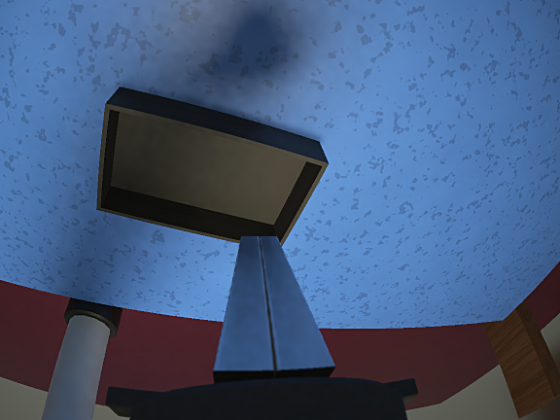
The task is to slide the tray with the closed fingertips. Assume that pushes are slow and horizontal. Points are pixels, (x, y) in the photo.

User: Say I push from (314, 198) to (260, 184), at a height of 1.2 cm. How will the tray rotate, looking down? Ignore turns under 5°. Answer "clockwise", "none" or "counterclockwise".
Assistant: none
